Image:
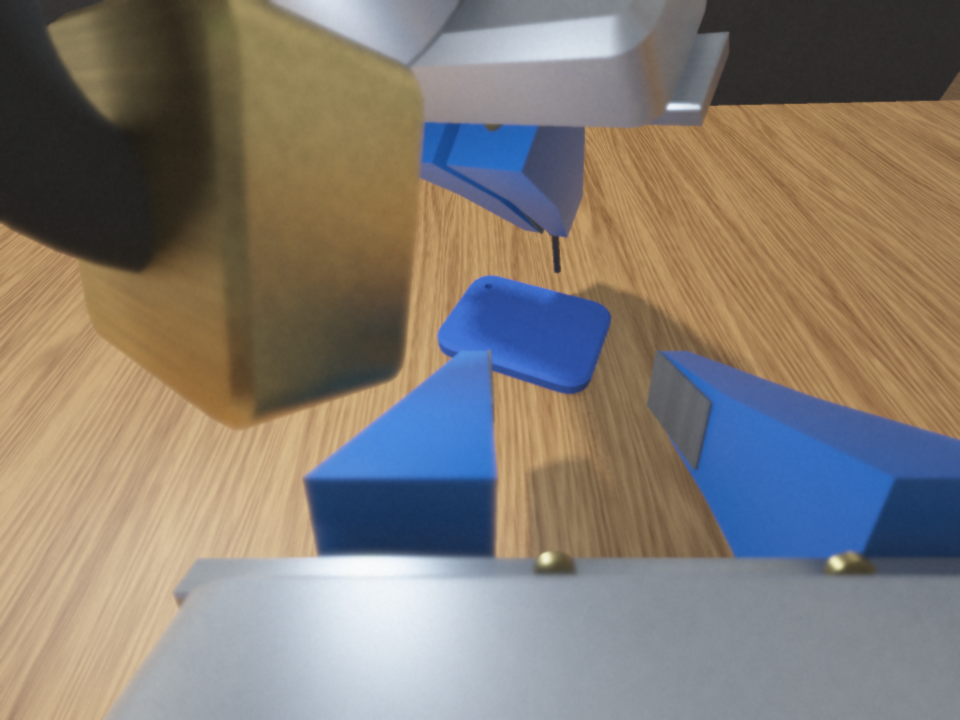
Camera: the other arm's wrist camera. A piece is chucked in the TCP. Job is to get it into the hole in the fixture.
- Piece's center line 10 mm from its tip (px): (556, 251)
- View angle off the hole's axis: 51 degrees
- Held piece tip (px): (557, 271)

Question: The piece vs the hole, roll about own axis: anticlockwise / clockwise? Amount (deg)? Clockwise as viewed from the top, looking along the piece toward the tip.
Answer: Hard to tell from this view: somewhere between 17 degrees clockwise and 33 degrees anticlockwise. A closer look or another angle would help.
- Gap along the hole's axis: 6 mm

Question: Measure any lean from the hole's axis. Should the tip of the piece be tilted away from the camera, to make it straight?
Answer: Yes

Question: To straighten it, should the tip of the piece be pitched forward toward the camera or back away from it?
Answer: The tip should be pitched back away from the camera.
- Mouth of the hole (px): (488, 286)

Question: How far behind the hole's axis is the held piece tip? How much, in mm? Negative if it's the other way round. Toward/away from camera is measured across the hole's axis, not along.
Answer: 6
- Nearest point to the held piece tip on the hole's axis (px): (488, 275)

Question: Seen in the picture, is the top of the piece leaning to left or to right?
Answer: left
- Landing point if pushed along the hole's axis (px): (555, 282)
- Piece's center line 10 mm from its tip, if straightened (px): (560, 252)
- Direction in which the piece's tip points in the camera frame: [0.17, 0.73, 0.66]
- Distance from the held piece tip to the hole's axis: 31 mm
